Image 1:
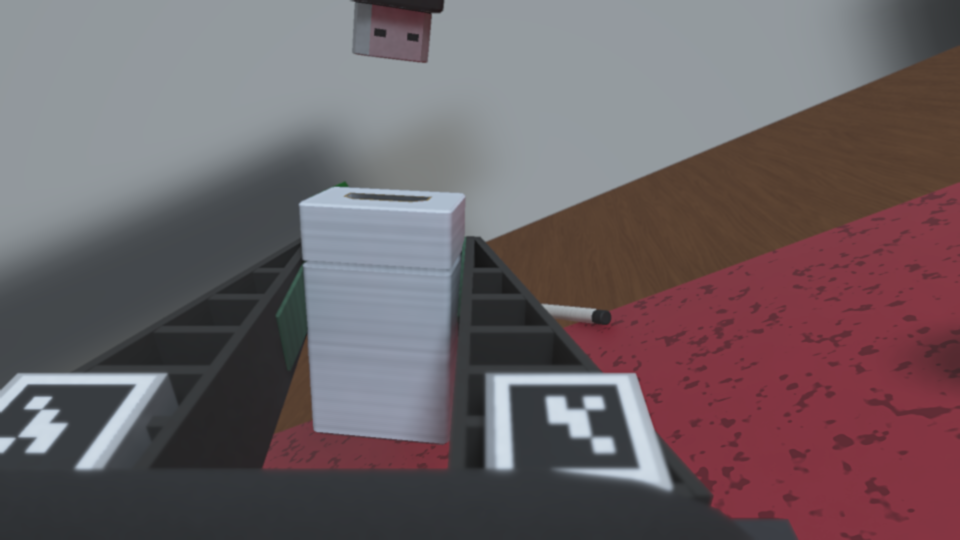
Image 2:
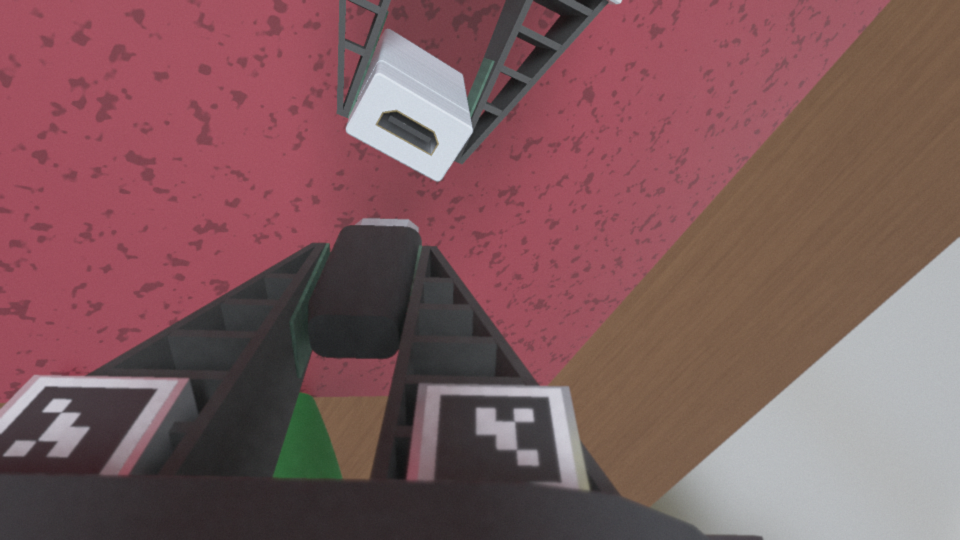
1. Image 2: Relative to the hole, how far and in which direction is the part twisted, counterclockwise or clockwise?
It's twisted 31° counterclockwise.
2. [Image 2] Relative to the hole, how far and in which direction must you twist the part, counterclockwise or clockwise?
Twist it 31° clockwise.
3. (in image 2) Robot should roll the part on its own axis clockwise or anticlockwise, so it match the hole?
clockwise
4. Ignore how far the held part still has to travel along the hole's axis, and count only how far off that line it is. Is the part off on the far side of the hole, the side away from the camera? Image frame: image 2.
Yes
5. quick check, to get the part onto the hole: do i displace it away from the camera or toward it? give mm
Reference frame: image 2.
toward the camera, 13.5 mm
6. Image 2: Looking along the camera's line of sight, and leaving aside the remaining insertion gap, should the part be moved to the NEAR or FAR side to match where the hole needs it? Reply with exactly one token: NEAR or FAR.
NEAR
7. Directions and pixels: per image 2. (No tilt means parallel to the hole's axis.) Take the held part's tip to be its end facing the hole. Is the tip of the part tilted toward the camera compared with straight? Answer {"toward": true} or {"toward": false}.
{"toward": false}
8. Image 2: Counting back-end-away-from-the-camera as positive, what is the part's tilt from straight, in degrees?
-4 degrees
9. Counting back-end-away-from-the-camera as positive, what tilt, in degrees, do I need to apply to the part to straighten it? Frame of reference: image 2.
4 degrees
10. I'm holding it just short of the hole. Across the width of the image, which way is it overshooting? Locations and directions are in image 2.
To the left.
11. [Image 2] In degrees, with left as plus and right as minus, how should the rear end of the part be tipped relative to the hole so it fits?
-5°
